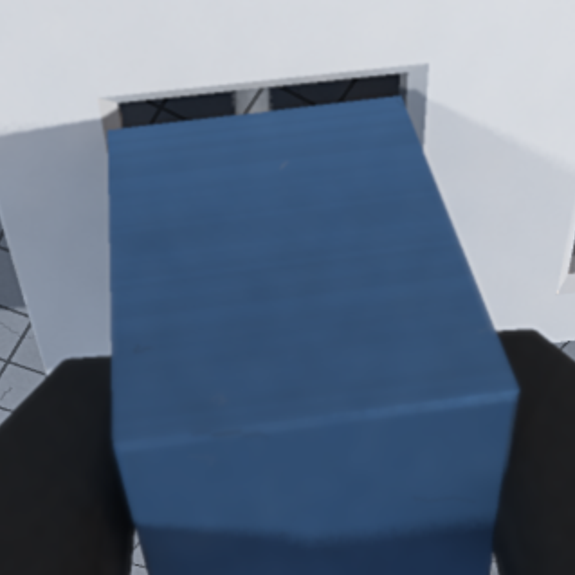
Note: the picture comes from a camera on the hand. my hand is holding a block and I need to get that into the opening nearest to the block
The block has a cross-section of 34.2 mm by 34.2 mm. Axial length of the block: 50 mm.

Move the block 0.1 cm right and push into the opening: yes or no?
Yes. It's already straight, so go ahead.

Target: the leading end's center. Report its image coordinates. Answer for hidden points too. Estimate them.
[264, 229]

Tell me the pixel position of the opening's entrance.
[273, 217]

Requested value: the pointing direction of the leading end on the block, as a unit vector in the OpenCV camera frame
[-0.13, -0.71, 0.69]

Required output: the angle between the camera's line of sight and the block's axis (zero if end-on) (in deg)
37 degrees

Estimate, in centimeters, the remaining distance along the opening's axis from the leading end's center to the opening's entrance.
0.2 cm

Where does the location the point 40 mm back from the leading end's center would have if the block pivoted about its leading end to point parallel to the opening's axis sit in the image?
[310, 466]

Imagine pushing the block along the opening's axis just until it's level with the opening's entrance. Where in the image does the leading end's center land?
[262, 218]

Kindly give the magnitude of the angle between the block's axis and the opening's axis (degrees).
0 degrees
